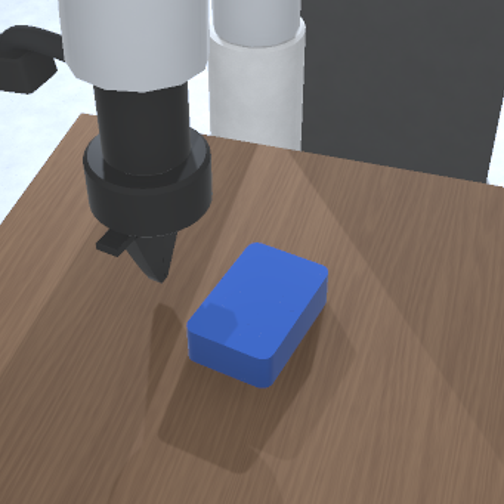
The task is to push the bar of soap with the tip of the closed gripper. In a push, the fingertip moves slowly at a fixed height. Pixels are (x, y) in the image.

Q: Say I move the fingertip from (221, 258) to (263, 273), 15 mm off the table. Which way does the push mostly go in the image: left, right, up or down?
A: right

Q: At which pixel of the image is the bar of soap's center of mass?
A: (259, 312)

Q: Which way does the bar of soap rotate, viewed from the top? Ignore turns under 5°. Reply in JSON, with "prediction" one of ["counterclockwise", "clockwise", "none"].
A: {"prediction": "clockwise"}
